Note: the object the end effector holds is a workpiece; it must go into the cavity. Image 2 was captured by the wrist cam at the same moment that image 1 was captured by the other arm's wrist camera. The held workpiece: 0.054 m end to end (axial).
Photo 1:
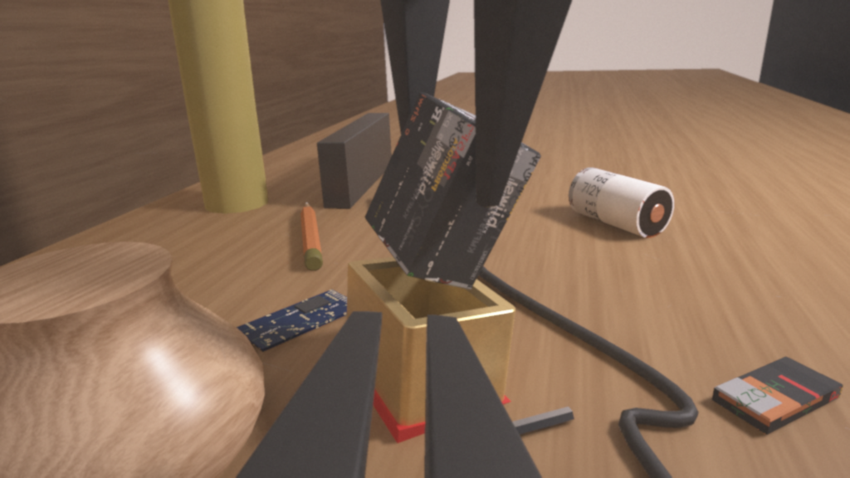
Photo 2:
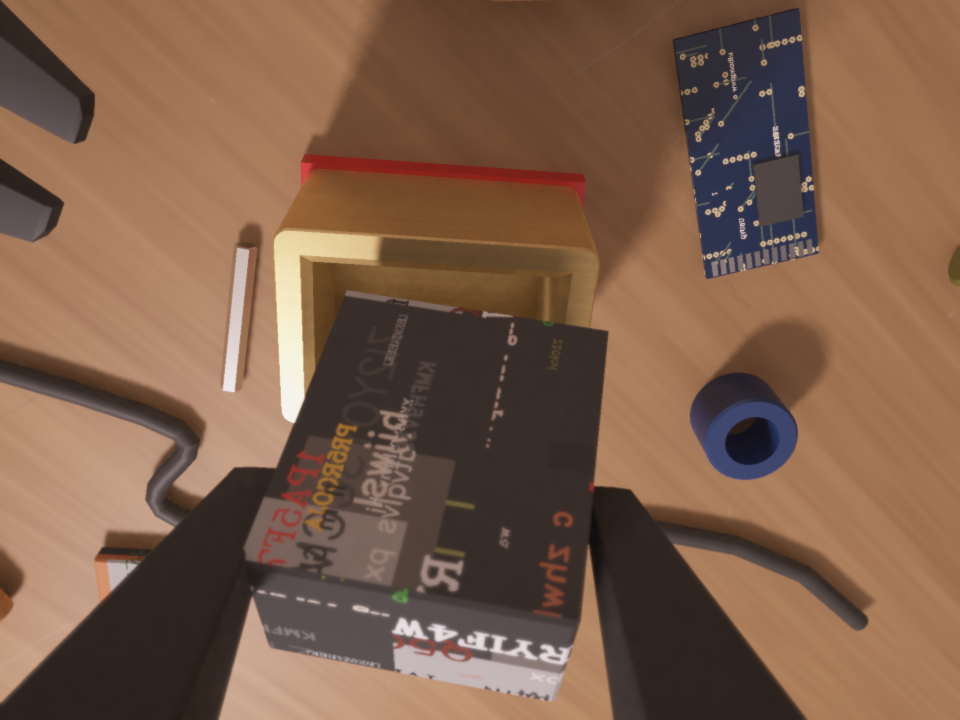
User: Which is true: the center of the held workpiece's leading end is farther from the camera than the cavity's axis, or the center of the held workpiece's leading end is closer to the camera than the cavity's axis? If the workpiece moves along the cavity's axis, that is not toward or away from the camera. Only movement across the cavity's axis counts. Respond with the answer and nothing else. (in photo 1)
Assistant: Farther
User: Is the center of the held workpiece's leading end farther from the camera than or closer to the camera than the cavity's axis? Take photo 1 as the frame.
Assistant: Farther
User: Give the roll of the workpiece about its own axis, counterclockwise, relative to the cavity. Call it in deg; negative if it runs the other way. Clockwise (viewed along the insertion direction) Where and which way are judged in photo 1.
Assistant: 0
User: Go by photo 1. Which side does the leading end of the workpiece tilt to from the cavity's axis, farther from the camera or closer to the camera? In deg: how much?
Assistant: Closer, 1°
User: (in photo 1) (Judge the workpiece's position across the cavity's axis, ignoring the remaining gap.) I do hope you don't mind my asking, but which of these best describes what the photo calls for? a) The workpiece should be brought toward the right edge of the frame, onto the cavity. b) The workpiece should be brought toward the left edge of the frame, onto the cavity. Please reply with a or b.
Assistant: a
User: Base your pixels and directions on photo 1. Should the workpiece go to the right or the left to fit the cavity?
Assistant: It should go to the right.
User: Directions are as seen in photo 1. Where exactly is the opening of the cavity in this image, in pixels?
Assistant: [425, 283]
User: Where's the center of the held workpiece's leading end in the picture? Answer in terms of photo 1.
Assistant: [414, 253]
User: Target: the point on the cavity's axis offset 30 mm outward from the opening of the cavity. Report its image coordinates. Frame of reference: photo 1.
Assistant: [431, 206]
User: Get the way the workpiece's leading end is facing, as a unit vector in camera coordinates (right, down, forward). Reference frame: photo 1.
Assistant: [-0.42, 0.86, 0.28]
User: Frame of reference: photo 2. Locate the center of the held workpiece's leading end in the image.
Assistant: [473, 360]
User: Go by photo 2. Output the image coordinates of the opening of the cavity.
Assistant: [432, 341]
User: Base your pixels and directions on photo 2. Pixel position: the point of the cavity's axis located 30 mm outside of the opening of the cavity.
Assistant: [425, 427]
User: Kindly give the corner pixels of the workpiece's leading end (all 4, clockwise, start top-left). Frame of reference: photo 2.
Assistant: [352, 291], [603, 330], [582, 423], [361, 386]
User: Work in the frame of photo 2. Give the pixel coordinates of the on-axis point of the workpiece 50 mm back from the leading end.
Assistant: [414, 611]
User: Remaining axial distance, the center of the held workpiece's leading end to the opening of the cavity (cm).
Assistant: 1.0 cm
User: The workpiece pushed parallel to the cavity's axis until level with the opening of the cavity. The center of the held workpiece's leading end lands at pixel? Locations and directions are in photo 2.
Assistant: [473, 336]
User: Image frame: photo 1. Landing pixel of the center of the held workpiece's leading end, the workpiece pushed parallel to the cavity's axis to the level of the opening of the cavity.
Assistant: [412, 276]
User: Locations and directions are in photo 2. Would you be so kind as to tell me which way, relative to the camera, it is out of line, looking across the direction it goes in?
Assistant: Toward the camera
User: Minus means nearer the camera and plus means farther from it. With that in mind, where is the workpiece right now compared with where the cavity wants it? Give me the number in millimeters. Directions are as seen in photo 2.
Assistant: -1 mm
